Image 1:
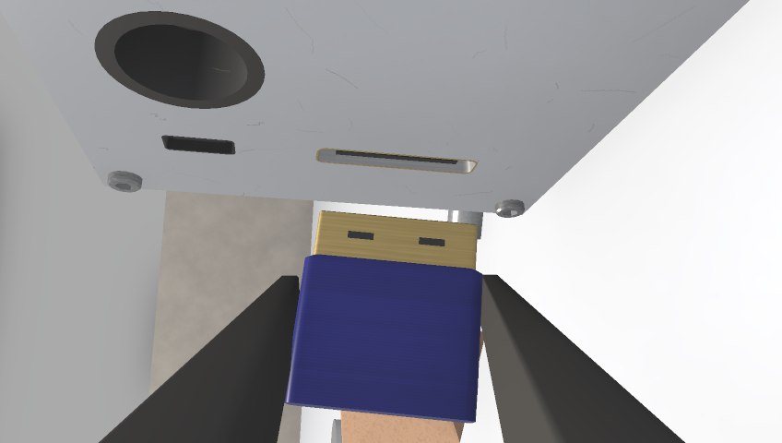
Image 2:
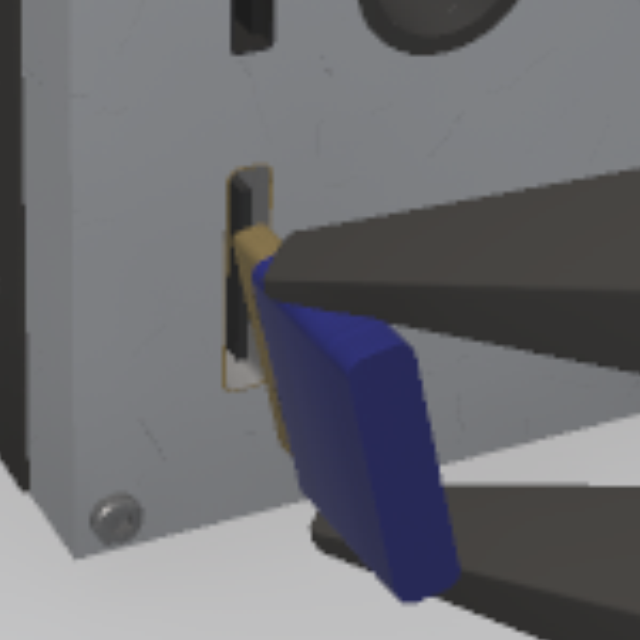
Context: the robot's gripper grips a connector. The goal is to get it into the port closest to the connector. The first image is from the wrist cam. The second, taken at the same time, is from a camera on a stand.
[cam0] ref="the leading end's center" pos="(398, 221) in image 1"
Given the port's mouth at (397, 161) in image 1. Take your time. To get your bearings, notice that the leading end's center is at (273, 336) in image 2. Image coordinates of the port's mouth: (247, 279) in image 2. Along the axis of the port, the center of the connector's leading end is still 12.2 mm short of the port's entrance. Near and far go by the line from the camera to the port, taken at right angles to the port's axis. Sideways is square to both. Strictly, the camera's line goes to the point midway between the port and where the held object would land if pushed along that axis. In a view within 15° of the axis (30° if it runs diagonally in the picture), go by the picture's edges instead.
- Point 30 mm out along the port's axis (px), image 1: (399, 306)
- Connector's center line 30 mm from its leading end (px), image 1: (383, 373)
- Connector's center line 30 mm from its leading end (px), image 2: (379, 449)
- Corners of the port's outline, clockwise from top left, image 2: (228, 172), (270, 163), (264, 382), (224, 392)
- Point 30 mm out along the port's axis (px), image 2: (355, 405)
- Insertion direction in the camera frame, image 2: [-0.39, -0.46, 0.79]
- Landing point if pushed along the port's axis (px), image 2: (231, 286)
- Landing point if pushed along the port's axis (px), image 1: (397, 166)
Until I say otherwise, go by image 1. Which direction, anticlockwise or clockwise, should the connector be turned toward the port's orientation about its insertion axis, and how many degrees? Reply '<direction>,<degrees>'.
clockwise,11
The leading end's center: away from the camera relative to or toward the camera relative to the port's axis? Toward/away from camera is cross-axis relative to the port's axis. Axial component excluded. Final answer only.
Away
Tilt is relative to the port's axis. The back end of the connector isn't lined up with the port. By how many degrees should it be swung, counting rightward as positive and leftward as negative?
+6°
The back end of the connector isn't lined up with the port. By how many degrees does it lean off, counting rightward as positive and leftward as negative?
-6°
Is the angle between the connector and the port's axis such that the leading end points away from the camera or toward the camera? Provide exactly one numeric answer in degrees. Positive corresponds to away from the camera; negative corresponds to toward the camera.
0
